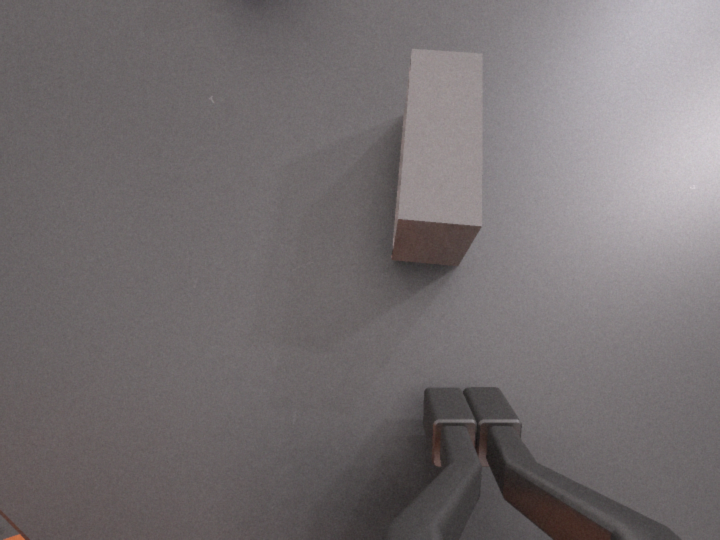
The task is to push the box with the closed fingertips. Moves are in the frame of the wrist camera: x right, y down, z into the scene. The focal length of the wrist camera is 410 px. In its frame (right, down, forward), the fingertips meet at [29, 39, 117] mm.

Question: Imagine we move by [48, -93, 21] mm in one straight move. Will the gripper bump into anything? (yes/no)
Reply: no
